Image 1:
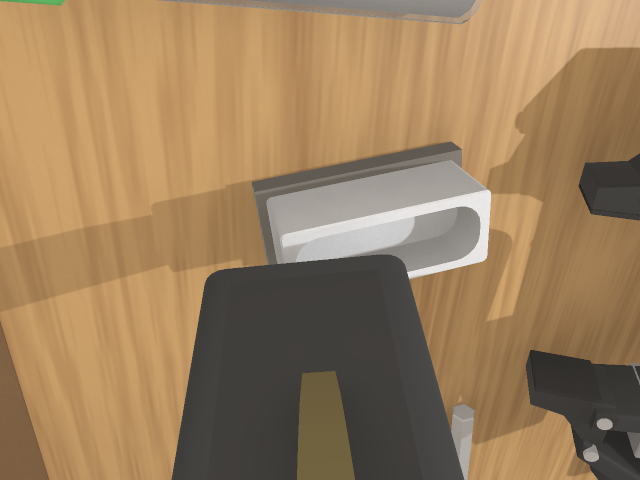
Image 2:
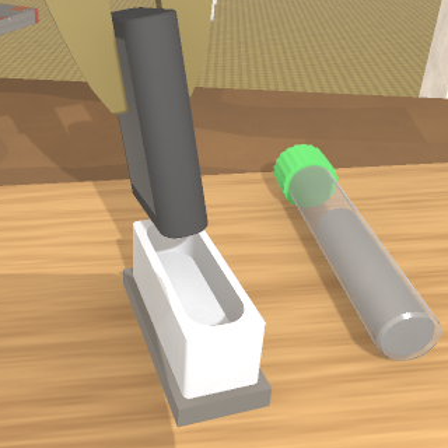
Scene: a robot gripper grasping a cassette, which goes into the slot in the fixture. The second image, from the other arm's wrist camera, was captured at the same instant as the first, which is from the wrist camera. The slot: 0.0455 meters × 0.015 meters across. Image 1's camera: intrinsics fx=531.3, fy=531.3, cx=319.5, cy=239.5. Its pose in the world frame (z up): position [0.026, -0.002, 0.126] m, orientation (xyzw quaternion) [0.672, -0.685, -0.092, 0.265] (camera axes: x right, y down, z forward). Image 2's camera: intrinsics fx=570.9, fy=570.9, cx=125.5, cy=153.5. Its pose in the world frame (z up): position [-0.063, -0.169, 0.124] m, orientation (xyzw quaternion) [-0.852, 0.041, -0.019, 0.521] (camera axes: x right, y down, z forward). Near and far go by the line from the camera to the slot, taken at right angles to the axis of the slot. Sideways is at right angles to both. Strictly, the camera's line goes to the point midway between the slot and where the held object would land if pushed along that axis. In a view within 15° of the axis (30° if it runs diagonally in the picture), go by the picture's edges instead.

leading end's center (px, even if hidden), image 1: (306, 283)
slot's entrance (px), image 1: (391, 249)
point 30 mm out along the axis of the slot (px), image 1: (447, 329)
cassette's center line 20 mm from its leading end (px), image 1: (309, 355)
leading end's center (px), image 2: (167, 207)
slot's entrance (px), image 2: (191, 266)
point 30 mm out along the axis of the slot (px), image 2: (196, 169)
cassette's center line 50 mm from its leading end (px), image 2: (138, 42)
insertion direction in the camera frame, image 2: [0.01, 0.89, 0.46]
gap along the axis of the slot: 5.4 mm
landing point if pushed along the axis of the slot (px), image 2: (166, 222)
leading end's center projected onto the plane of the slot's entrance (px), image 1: (300, 270)
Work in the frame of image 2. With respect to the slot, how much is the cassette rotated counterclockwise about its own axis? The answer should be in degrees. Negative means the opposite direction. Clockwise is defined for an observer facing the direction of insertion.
-1
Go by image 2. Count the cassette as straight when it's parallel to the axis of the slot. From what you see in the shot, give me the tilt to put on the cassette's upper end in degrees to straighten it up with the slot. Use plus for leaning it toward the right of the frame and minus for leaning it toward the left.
11°
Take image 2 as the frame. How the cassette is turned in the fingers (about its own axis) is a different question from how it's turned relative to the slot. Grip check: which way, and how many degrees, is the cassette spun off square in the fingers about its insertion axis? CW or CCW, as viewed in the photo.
CCW 2°
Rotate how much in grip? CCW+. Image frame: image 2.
-2°
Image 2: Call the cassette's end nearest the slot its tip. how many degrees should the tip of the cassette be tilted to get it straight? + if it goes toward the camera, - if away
-8°
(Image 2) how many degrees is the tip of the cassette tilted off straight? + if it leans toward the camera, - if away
+8°
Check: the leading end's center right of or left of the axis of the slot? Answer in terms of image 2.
left
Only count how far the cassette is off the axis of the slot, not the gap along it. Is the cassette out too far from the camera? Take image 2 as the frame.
Yes
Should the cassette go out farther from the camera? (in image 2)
No
